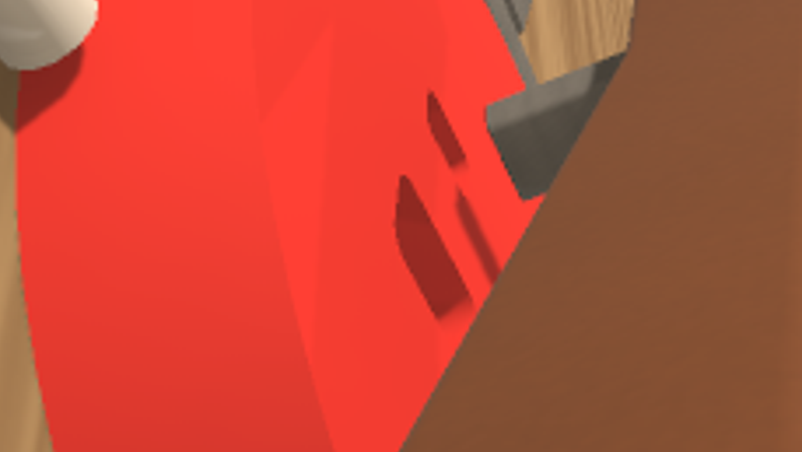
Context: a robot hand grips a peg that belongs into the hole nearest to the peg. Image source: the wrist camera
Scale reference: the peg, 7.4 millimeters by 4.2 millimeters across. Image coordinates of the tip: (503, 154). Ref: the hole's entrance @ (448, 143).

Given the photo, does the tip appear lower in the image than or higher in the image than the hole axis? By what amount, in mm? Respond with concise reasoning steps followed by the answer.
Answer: Tip at (503, 154), hole at (448, 143)
Gap along the axis ≈ 4.6 mm
Pushed straight in, it lands at (447, 172)
Its miss has a component of 27.0 px toward the bottom of the picture
Scale that way ≈ 12.97 px/mm
Offset = 27.0 / 12.97 = 2.1 mm
Final answer: lower, 2.1 mm

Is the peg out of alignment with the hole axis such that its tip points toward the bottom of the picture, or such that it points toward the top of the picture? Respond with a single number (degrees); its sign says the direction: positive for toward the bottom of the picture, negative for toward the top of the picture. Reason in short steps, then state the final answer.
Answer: Tip at (503, 154)
10 mm back along its center line: (625, 106)
If it were straight, that would be at (626, 113)
The difference has a component of 6.8 px toward the top of the picture
At about 13.23 px/mm, that's 6.8 / 13.23 = 0.5 mm
Its back end leans asin(0.5 / 10) = 3° that way, so its tip points toward the bottom of the picture
Final answer: 3

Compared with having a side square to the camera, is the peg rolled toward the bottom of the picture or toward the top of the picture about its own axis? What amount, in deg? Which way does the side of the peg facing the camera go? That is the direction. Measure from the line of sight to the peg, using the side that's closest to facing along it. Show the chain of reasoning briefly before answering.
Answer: Across its tip, its midline runs from (484, 114) to (522, 192)
Square to the camera, that would run from (486, 108) to (521, 199)
So it's rolled about 27° toward the bottom of the picture
Final answer: down, 27°

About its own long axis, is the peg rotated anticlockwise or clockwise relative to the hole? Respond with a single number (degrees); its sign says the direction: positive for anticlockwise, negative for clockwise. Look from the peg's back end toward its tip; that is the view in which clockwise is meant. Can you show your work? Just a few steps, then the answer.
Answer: Across its tip, its midline runs from (484, 114) to (522, 192)
Matched to the hole, that would run from (484, 116) to (521, 190)
So it's rolled about 5° clockwise
Final answer: -5

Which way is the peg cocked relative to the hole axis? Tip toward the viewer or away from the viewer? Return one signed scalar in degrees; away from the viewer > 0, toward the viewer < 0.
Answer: -4

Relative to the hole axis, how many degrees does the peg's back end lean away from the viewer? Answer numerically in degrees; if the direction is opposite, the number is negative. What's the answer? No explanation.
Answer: 4

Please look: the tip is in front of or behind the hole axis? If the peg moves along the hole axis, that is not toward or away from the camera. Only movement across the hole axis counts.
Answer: in front

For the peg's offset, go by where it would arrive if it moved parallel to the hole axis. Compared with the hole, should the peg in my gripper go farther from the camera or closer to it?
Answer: It should go farther from the camera.
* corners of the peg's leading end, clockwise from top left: (484, 102), (521, 179), (523, 206), (485, 127)
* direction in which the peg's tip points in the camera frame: [-0.93, 0.37, 0.04]
